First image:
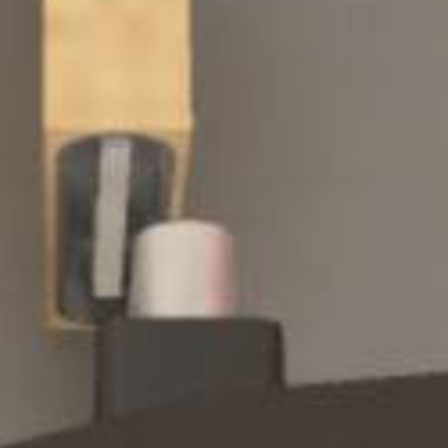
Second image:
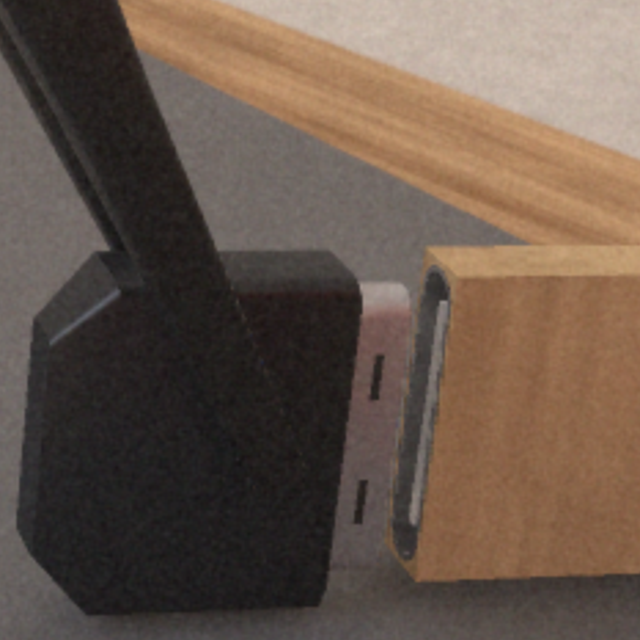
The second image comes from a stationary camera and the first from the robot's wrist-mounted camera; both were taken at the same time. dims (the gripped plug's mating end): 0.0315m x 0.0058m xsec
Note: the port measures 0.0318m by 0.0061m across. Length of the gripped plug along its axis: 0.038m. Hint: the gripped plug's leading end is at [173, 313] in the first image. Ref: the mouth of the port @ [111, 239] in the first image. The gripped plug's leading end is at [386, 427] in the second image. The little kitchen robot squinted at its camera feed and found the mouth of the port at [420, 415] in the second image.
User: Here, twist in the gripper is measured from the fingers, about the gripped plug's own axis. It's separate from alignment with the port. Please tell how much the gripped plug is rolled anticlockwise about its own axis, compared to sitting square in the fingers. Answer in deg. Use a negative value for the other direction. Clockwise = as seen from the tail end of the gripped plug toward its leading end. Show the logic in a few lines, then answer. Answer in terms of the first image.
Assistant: Across its leading end, its midline runs from [129, 313] to [218, 313]
Square in the fingers, that would run from [129, 313] to [218, 313]
So it's rolled about 0°
Final answer: 0
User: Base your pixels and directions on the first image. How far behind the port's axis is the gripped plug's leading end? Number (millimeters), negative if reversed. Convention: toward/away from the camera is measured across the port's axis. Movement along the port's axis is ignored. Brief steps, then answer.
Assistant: The first image: leading end at [173, 313], port at [111, 239]
The second image: leading end at [386, 427], port at [420, 415]
Let g be the gap along the axis, d the offset away from the first image's camera, and s the offset to the right in the first image
s ≈ 4.0 mm
In the first image it looks 4.9 mm out along the axis: 0.92 g + 0.38 d - 0.01 s = 4.9
In the second image it looks 1.2 mm across the axis (down is positive): 0.92 d + 0.39 s = 1.2
Solving: g = 5.5 mm, d = -0.4 mm
Final answer: -0.4
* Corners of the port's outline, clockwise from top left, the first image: [66, 138], [167, 138], [148, 321], [64, 321]
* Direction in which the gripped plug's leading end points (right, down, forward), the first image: [0.00, -0.92, 0.40]
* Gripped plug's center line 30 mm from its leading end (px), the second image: [105, 434]
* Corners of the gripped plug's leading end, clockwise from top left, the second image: [394, 276], [416, 297], [378, 576], [358, 550]
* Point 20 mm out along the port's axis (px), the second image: [238, 419]
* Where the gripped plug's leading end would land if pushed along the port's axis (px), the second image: [435, 426]
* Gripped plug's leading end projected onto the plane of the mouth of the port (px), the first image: [171, 235]
